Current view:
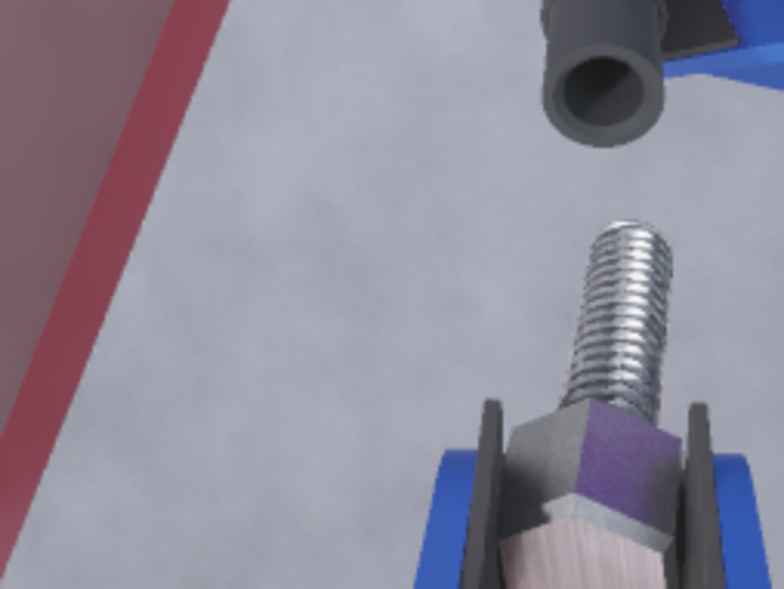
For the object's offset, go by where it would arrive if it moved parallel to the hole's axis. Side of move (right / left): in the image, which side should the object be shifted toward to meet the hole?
Left
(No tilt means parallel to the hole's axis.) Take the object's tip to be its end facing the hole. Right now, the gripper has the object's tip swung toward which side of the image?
Right
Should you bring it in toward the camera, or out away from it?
In toward the camera
